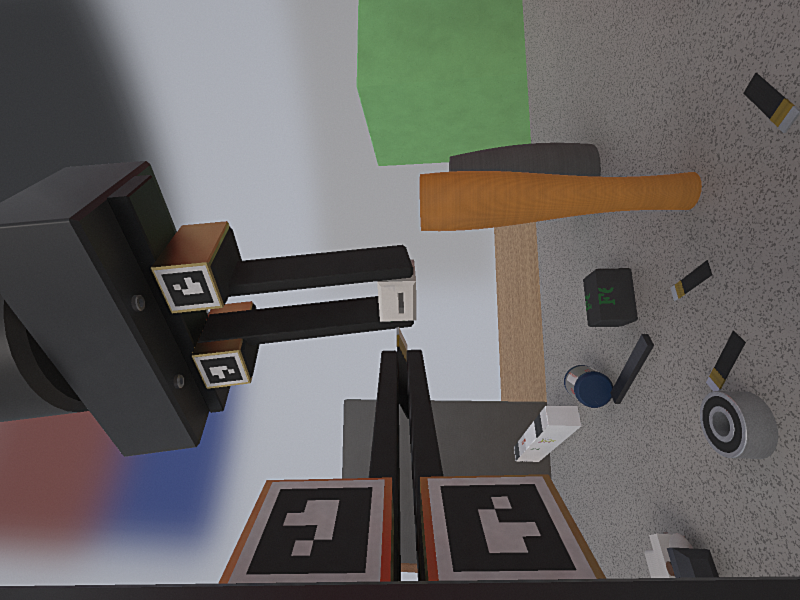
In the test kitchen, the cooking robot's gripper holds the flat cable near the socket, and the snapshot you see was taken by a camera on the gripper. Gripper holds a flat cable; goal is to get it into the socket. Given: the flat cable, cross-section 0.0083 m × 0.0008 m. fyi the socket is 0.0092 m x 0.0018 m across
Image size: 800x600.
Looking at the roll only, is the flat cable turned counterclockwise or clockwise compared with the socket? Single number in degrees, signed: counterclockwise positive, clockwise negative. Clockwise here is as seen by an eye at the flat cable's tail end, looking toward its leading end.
19
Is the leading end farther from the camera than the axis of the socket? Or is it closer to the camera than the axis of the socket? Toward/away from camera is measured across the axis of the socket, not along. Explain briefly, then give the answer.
Leading end at (402, 336), socket at (401, 303)
Gap along the axis ≈ 11.3 mm
Pushed straight in, it lands at (401, 316)
Its miss has a component of 12.4 px farther from the camera
Scale that way ≈ 2.2 px/mm
Offset = 12.4 / 2.2 = 5.6 mm
=> Farther
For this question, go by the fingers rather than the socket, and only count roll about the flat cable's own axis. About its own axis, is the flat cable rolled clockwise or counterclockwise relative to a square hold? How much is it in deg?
19° counterclockwise
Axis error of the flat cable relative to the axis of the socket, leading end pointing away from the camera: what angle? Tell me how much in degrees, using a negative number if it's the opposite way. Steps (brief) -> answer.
If it were straight, the flat cable would be seen about 41° from end-on
It's seen about 39° from end-on
Its tail end leans 41 - 39 = 2° closer to the camera, so its leading end points farther from the camera
=> 2
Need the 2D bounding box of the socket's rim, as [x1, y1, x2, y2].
[398, 293, 404, 314]
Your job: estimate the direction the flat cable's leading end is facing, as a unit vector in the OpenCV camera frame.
[0.02, -0.57, 0.82]
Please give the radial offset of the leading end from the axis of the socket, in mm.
5.6
